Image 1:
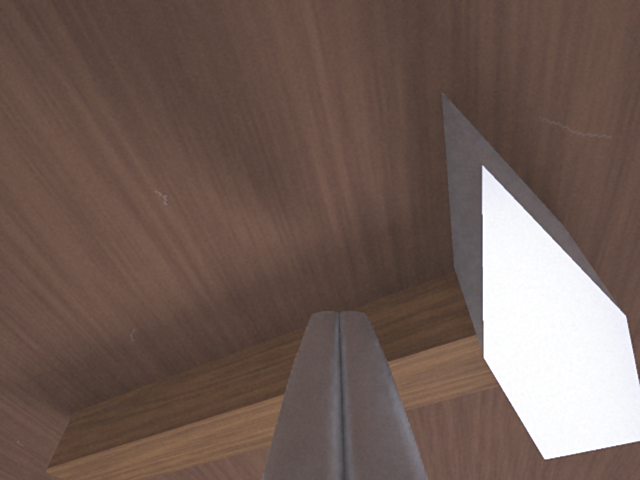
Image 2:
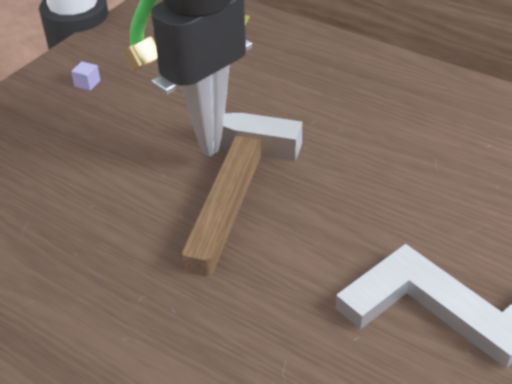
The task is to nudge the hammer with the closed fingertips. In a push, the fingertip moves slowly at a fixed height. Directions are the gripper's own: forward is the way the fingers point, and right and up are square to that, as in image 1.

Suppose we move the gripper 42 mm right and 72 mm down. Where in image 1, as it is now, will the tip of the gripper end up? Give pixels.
[452, 444]

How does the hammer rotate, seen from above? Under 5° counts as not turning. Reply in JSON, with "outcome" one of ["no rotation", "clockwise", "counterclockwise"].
{"outcome": "counterclockwise"}
